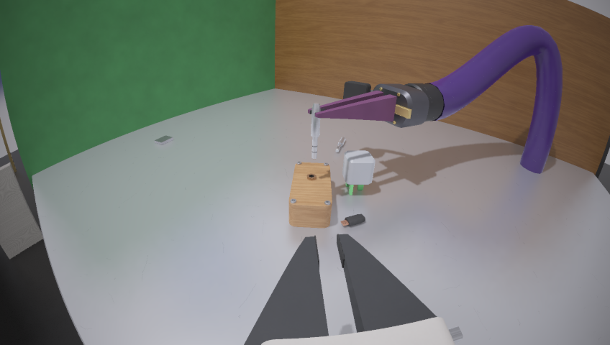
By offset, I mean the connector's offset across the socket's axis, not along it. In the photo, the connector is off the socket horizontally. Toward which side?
The right side
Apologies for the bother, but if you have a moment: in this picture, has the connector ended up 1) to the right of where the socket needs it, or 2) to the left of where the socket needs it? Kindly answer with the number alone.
1
